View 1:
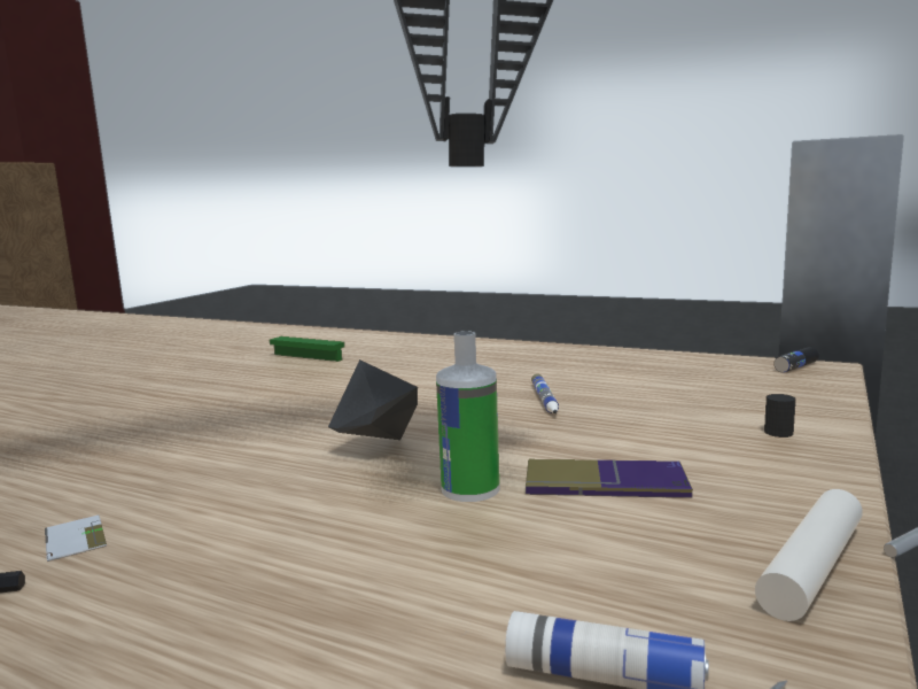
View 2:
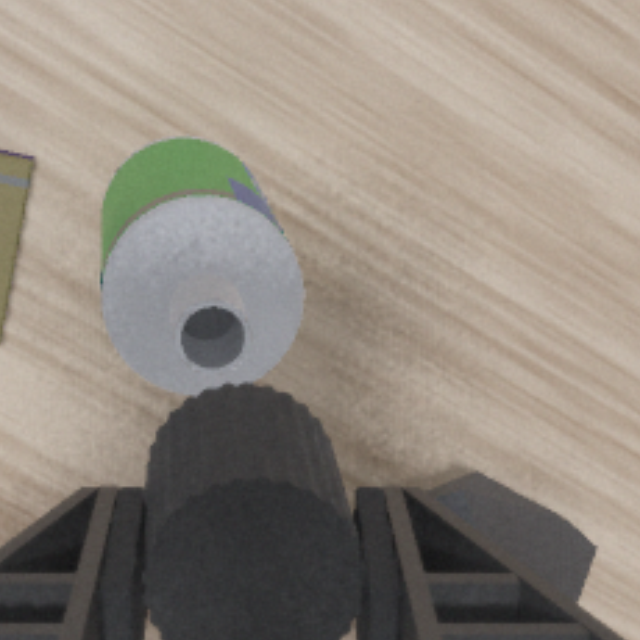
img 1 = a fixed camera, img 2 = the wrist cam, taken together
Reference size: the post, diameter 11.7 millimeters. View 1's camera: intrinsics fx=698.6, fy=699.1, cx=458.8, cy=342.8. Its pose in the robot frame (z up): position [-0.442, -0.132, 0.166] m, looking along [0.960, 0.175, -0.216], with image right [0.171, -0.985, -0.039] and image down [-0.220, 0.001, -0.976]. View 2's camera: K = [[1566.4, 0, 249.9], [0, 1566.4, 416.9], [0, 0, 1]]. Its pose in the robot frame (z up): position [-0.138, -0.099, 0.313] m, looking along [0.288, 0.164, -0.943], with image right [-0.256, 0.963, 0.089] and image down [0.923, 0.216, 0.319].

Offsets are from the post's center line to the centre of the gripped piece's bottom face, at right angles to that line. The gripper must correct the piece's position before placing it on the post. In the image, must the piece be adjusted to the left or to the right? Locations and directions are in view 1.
To the left
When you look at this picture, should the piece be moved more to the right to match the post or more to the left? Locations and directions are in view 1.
left
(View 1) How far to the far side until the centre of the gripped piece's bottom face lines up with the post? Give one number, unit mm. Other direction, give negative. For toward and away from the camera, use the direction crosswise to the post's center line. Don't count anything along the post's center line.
11
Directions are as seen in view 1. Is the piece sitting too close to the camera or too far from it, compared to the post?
Too close
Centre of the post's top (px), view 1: [464, 333]
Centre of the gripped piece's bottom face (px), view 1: [466, 166]
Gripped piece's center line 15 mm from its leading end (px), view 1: [466, 134]
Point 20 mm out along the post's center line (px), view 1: [463, 296]
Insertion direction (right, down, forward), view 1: [0.04, 0.98, 0.22]
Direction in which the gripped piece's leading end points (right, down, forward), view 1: [0.00, 0.98, 0.21]
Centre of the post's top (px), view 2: [212, 337]
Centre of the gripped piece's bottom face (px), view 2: [241, 472]
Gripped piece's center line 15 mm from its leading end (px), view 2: [248, 535]
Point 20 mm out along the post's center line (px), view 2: [222, 377]
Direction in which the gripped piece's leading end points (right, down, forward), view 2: [-0.05, -0.32, 0.95]
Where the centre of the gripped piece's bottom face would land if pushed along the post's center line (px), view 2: [191, 263]
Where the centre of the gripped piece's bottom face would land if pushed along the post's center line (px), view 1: [472, 337]
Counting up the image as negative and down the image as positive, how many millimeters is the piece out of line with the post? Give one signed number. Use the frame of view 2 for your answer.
-11 mm
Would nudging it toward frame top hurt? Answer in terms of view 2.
Yes
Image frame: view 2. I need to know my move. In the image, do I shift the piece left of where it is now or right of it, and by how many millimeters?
Right of it, 3 mm
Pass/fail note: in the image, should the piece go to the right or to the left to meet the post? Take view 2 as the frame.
To the right
